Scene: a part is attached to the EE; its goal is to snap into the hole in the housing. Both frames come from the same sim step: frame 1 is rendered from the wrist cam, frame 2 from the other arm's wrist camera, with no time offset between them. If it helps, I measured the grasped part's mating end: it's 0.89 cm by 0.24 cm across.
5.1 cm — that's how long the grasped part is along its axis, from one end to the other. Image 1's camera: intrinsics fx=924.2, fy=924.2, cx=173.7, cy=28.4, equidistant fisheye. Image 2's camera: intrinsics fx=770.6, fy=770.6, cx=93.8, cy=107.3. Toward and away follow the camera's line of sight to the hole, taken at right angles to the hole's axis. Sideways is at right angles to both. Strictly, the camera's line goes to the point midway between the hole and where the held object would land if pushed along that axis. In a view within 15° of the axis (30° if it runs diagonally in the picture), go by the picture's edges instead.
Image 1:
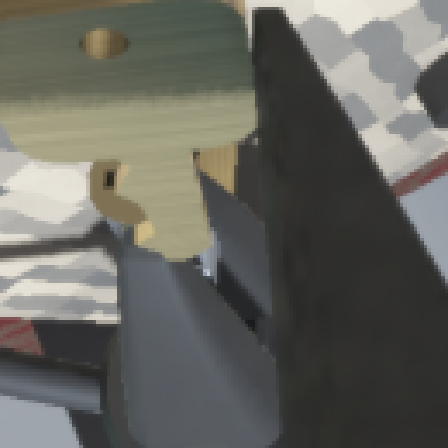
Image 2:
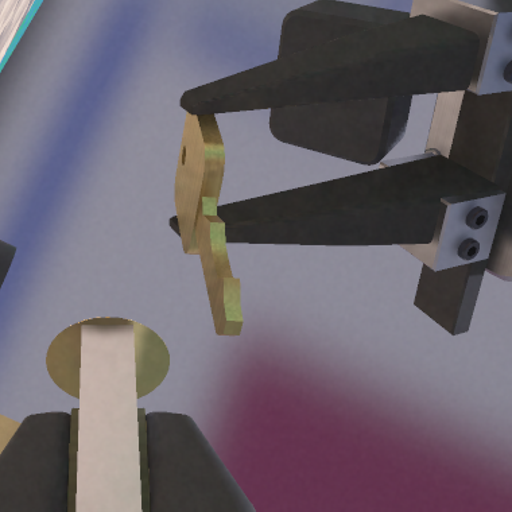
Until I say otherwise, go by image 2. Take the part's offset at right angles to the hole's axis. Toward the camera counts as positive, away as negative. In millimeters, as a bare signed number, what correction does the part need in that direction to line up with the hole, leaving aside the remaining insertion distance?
12
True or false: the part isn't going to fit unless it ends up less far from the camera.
True
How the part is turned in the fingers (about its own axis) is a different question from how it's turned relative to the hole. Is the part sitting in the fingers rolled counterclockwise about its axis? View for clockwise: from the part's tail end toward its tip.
yes
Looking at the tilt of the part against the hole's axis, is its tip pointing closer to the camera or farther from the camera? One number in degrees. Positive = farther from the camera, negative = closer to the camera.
-1.8
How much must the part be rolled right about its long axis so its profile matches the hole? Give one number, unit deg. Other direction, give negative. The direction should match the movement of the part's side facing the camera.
-6.4
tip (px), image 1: (178, 251)
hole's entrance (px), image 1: (135, 178)
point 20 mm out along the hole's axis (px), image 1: (103, 111)
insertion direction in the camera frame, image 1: [0.17, 0.58, 0.80]
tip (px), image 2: (233, 327)
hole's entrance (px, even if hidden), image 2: (107, 362)
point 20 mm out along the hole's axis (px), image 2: (107, 251)
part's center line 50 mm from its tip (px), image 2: (190, 147)
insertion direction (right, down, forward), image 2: [-0.01, 0.50, -0.87]
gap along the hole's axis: 15 mm
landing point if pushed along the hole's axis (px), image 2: (250, 418)
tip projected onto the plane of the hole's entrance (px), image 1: (196, 291)
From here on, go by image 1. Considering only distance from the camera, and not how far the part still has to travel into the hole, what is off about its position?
It is too close to the camera
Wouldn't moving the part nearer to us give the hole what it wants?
No
